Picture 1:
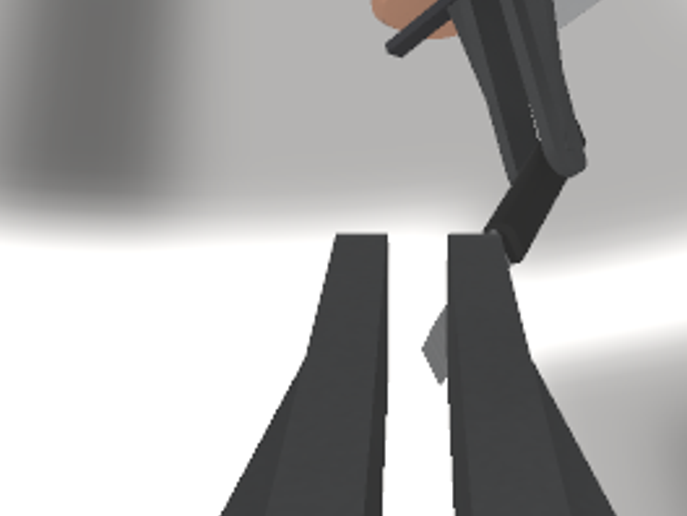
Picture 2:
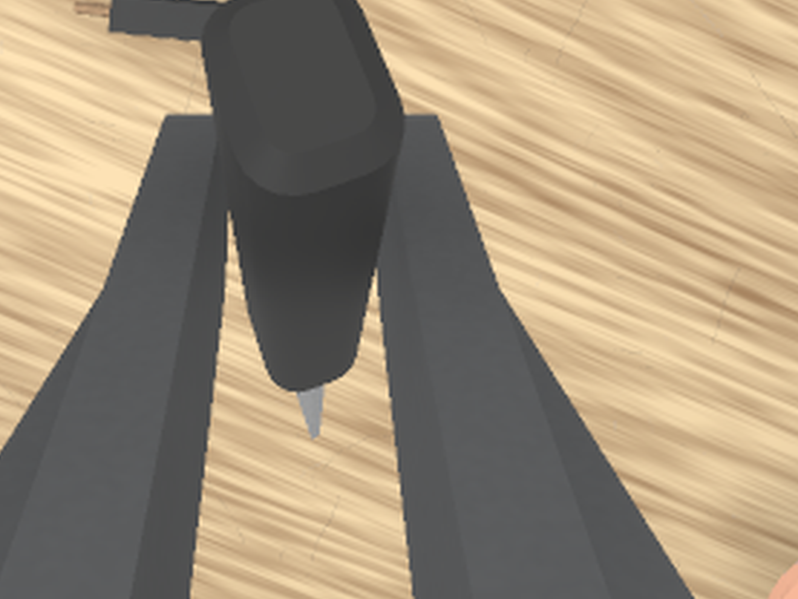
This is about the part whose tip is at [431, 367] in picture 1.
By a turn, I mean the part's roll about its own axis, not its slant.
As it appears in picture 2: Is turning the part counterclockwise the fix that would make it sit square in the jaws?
No

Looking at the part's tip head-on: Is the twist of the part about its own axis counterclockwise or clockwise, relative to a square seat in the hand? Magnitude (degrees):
Clockwise, 19°

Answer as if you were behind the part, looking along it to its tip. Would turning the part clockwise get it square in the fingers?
Yes

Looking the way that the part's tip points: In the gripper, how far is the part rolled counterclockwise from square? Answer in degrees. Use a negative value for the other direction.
19
